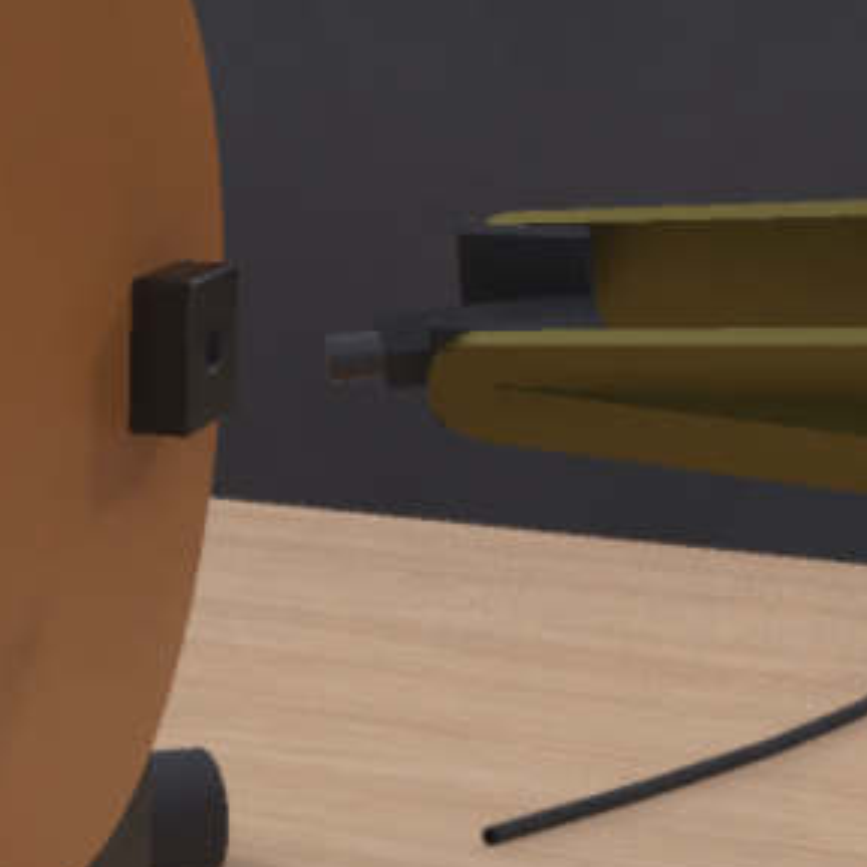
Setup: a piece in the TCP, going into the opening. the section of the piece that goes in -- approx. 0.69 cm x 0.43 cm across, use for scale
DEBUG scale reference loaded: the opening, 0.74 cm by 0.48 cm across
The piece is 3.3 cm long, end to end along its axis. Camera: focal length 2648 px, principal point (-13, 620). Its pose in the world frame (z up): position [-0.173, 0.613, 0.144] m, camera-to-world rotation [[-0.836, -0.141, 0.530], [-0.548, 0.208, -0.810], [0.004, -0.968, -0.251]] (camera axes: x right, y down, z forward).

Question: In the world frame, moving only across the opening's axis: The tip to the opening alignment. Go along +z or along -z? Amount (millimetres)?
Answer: +z, 1 mm

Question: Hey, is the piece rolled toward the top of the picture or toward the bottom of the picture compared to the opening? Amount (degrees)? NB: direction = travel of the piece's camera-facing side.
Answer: Down, 16°

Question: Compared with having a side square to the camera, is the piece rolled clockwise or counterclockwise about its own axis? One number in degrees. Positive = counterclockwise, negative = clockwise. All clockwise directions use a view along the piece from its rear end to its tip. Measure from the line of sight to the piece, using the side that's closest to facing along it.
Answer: +25

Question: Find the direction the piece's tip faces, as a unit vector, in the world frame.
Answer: [0.84, 0.53, -0.13]

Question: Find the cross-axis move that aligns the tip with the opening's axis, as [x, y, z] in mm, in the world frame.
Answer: [-0.2, 1.0, 0.7]

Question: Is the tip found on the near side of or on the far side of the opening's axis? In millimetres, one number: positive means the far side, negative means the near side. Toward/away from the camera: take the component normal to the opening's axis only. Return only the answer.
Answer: +1

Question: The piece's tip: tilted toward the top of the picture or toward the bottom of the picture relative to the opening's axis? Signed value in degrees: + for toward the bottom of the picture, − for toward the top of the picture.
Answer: +11

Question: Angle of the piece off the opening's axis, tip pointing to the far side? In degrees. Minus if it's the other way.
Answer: -18
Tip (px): (327, 359)
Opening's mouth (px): (214, 349)
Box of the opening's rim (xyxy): [206, 328, 222, 370]
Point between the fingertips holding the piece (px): (447, 323)
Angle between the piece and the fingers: 21°
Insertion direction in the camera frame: [-0.94, -0.09, 0.33]
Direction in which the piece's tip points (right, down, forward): [-0.99, 0.12, 0.05]
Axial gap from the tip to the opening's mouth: 14 mm
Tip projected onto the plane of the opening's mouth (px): (216, 353)
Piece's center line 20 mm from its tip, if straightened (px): (491, 369)
